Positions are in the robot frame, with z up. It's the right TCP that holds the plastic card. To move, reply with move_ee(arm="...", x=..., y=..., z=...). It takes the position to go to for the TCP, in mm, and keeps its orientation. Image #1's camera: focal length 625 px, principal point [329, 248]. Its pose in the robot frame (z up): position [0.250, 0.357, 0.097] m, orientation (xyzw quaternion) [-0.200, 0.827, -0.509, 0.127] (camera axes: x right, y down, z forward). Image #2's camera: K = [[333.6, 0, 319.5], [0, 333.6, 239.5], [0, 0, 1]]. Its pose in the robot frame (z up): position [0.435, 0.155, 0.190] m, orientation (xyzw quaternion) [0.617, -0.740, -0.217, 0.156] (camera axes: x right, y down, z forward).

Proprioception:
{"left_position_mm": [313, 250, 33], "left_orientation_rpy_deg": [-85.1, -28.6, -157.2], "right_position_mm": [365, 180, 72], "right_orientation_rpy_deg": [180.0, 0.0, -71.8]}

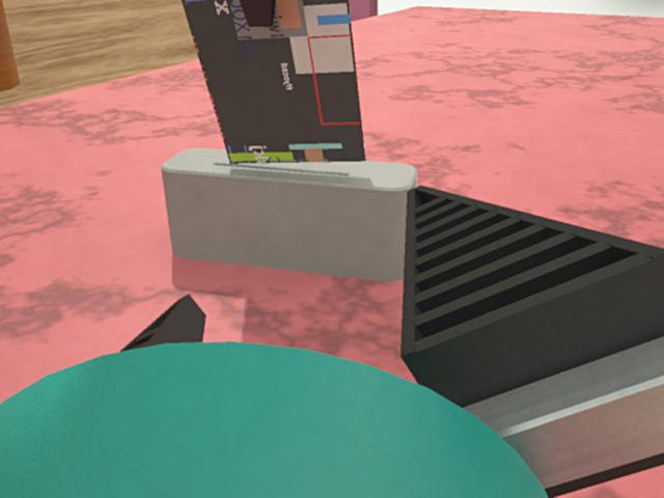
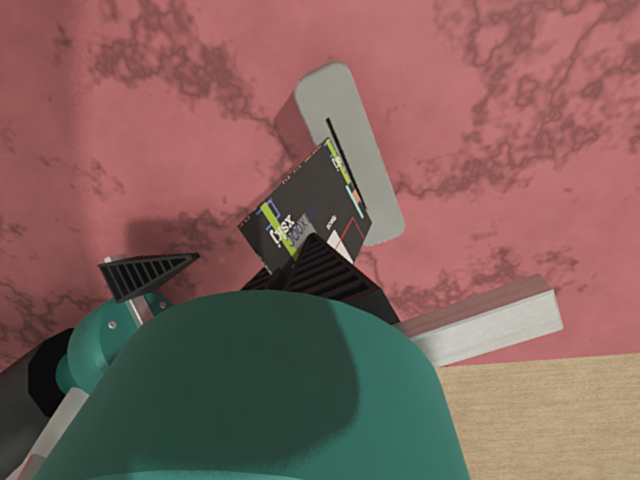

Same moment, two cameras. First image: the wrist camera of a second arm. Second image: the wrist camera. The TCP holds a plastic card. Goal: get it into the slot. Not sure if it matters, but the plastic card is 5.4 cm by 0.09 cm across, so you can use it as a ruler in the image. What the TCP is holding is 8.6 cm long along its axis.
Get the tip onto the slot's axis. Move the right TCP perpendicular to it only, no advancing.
move_ee(arm="right", x=372, y=181, z=72)

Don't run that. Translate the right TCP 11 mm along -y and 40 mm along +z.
move_ee(arm="right", x=365, y=169, z=112)

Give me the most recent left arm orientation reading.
[-85.1, -28.6, -157.2]
